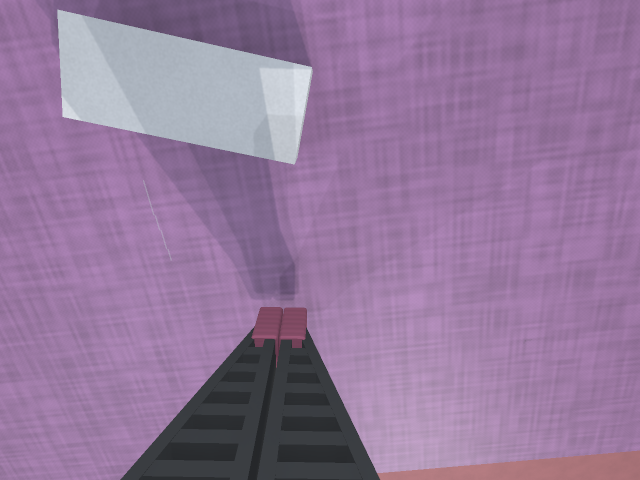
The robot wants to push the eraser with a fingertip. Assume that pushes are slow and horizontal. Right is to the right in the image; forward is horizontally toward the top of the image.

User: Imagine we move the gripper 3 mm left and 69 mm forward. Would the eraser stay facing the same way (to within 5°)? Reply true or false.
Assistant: false

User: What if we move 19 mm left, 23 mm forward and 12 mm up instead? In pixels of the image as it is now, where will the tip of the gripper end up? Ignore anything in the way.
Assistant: (208, 280)
